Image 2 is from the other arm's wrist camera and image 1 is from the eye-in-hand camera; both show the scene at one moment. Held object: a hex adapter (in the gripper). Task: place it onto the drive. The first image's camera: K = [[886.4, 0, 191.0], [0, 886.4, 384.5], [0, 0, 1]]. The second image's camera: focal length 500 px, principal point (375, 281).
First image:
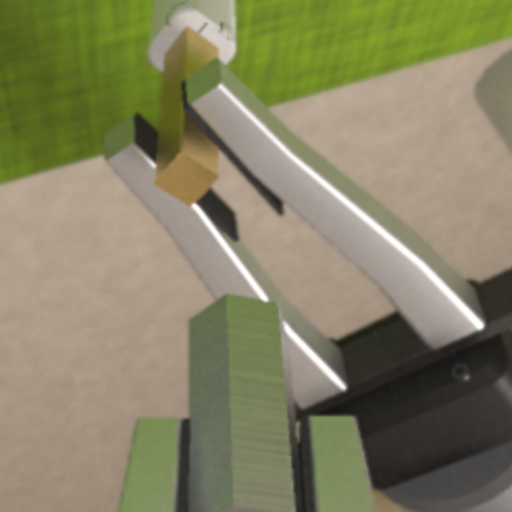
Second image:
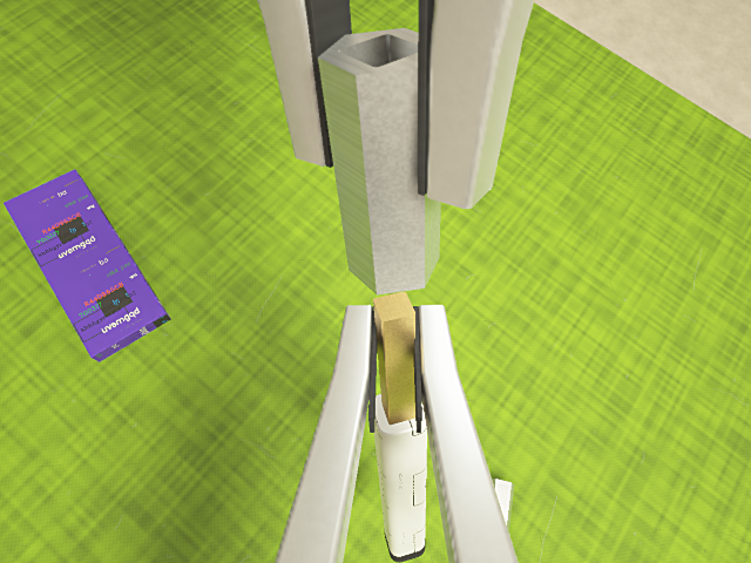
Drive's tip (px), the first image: (186, 180)
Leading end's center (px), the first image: (238, 326)
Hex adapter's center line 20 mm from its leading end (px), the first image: (242, 413)
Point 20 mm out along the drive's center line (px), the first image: (183, 247)
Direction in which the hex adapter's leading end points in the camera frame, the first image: [0.00, -0.79, 0.62]
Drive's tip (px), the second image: (393, 306)
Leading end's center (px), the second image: (394, 264)
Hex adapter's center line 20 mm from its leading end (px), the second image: (389, 184)
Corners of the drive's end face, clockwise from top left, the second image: (372, 298), (405, 291), (416, 314), (381, 322)
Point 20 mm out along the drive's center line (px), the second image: (391, 247)
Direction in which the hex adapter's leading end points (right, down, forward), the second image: [0.07, 0.71, 0.70]
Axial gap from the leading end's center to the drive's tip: 28 mm
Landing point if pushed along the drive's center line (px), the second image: (397, 351)
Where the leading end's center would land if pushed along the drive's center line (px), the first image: (237, 230)
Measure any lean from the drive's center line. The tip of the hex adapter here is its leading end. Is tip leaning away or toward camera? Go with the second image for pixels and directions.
away
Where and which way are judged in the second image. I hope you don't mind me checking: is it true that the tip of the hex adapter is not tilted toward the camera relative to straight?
Yes
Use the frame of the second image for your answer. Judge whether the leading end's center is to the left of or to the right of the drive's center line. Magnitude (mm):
Right, 1 mm
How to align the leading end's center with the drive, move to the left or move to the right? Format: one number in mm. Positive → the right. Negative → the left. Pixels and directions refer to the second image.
-1
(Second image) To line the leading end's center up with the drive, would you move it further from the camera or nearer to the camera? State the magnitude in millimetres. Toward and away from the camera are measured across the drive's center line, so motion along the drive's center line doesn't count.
Further, 16 mm
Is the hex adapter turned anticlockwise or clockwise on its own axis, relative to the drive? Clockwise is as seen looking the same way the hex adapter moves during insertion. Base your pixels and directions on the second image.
Anticlockwise
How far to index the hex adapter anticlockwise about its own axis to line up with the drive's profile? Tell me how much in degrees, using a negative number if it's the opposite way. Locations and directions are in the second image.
-22
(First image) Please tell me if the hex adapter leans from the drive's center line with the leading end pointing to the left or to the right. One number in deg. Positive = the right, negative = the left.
-1
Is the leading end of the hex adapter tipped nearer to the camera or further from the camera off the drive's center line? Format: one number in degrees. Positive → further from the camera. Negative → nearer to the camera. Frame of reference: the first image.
-3
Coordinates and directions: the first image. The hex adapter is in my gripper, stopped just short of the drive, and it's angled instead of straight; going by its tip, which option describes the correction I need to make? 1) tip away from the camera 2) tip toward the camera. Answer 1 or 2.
1
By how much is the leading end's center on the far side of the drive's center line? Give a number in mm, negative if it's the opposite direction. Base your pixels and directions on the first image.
12
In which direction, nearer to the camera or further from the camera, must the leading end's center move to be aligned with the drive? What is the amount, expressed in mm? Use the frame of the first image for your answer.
Nearer, 12 mm
